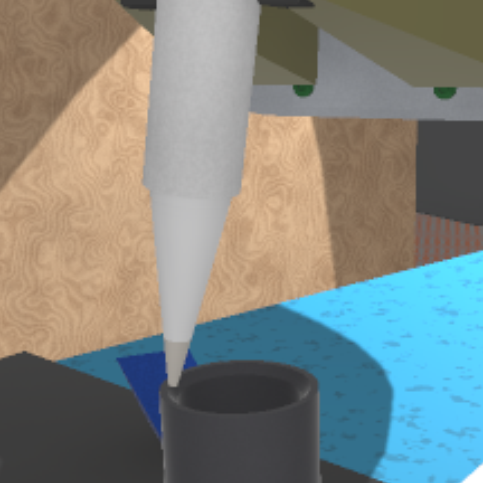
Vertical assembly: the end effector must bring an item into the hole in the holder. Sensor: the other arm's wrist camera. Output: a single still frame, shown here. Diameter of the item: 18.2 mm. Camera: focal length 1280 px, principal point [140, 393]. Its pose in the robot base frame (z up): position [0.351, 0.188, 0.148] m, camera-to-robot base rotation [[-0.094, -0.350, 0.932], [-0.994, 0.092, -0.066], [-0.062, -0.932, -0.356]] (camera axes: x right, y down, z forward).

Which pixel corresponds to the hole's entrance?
[238, 386]

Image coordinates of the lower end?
[172, 384]

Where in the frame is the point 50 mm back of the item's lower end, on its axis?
[197, 128]

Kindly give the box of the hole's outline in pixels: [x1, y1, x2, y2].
[177, 365, 300, 409]

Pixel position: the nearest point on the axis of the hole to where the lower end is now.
[238, 374]

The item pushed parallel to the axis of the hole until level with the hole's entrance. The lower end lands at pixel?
[173, 396]

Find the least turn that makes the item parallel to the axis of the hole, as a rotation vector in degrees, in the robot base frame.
[-8, 2, 0]

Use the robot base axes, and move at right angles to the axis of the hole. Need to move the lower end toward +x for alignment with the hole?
Yes

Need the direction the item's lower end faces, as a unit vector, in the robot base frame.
[0.03, 0.14, -0.99]

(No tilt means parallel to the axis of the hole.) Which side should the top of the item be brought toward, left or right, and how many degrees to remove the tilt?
Left, 8°

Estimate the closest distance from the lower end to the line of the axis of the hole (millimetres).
13.5 mm
